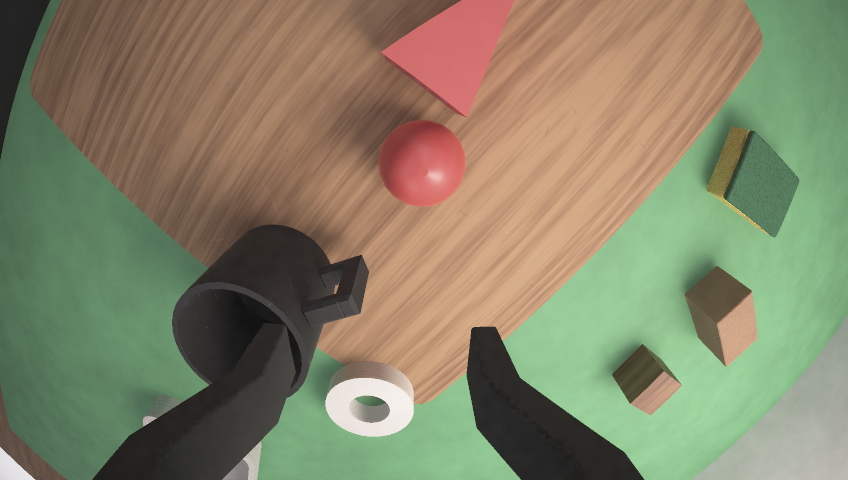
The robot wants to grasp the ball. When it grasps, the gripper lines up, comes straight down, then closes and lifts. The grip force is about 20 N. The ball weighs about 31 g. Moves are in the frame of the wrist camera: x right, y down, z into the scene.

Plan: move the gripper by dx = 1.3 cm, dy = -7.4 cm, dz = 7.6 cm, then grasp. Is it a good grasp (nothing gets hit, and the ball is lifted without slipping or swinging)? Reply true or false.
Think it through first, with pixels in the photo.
Open fingertips: (362, 173) and (476, 174)
Their height above the table: 2.4 cm
Way in: clear.
The fingers overlap it by 2.2 cm from their tips.
Width at the pads: 4.5 cm
Once gripped, the pads press on it about 10° from head-on.
Weight: about 31 g
Center of mass: (421, 163), 0.5 cm horizontally from the middle of where it's gripped
The pads can hold that.
Answer: true

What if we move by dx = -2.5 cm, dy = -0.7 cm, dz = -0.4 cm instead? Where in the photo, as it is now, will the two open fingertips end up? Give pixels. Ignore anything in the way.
(223, 329) and (395, 337)

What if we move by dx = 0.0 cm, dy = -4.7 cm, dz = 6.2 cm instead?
(331, 221) and (454, 222)

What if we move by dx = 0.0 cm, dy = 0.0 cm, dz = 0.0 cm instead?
(292, 350) and (470, 353)

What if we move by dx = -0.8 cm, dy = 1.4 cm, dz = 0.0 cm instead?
(274, 384) and (445, 390)
